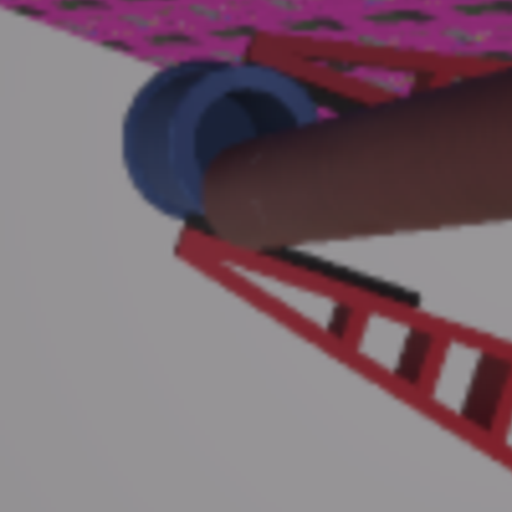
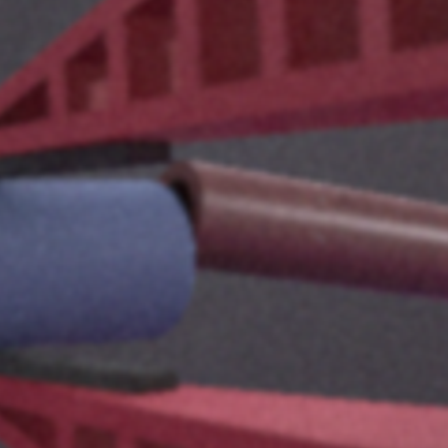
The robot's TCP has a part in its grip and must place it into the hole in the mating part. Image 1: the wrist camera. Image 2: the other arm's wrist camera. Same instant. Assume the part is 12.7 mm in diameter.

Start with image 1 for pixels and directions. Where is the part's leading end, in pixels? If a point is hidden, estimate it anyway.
(253, 195)

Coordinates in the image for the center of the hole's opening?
(248, 143)

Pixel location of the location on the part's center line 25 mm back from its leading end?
(333, 179)

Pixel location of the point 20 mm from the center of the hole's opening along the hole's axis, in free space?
(285, 145)

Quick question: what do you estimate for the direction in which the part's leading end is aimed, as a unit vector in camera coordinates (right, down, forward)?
[-0.49, 0.09, 0.87]

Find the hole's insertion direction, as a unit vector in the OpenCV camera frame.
[-0.37, -0.02, 0.93]

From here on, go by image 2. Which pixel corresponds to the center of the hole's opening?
(149, 260)

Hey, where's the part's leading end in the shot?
(174, 212)

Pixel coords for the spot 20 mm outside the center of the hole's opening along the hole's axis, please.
(277, 255)

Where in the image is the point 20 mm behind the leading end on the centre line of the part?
(309, 233)

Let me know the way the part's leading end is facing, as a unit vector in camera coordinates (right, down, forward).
[-0.92, -0.12, -0.36]

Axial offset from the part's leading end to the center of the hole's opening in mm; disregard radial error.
2 mm

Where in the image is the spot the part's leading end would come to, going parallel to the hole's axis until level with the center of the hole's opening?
(159, 213)

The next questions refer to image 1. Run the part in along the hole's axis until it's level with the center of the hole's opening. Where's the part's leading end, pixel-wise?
(249, 194)

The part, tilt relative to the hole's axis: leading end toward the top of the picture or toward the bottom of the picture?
down

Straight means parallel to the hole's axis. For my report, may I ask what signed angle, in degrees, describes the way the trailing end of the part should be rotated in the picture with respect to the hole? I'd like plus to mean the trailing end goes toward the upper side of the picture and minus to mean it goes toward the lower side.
-6°

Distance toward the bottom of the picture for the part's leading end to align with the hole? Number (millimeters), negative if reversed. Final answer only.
-6
